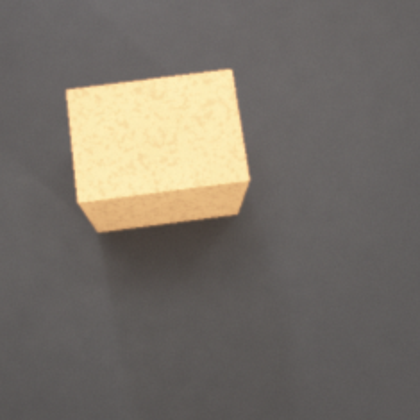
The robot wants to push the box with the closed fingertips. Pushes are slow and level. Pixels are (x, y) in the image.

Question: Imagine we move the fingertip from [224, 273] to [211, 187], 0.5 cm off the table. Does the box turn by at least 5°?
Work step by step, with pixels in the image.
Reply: In the image, it goes mostly up.
The center of mass is at [159, 157]. Projected to the push's height, it's at [161, 173].
The push's line passes right of the center of mass.
Pushing up, right of the center of mass, turns it counterclockwise.
Answer: Yes.
